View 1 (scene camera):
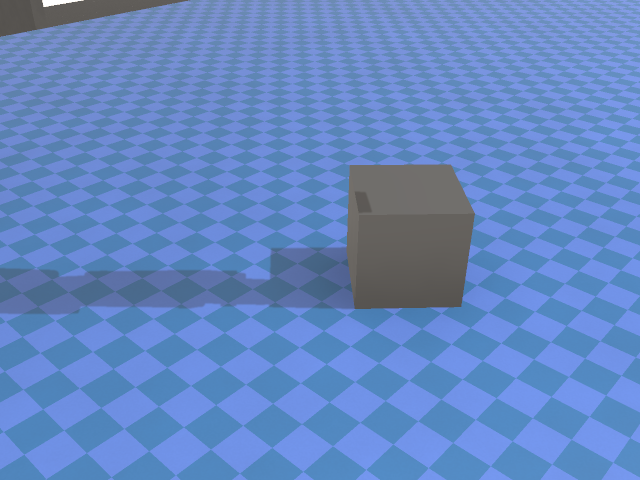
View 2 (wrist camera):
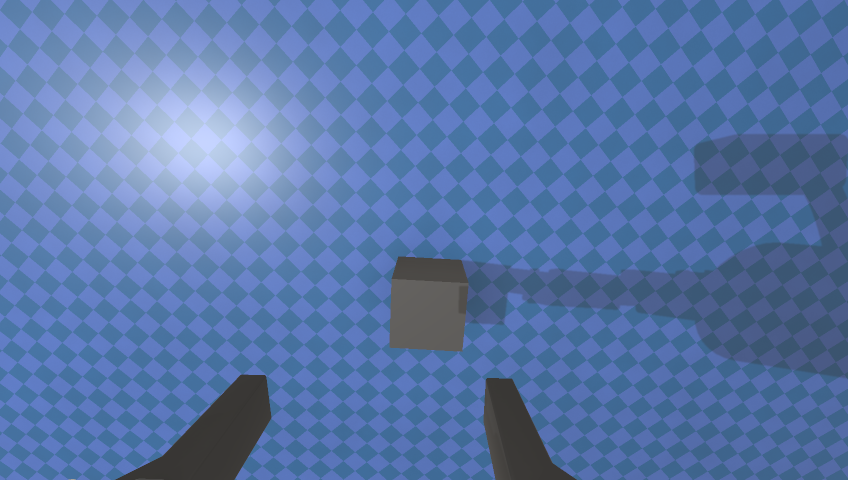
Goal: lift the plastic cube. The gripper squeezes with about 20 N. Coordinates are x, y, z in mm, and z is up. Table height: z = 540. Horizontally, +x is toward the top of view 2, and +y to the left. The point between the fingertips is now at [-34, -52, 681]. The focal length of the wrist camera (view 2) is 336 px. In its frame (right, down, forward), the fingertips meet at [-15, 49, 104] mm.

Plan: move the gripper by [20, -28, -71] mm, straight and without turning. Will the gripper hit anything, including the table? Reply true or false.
false

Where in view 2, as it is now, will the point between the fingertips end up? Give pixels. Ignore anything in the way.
[452, 264]
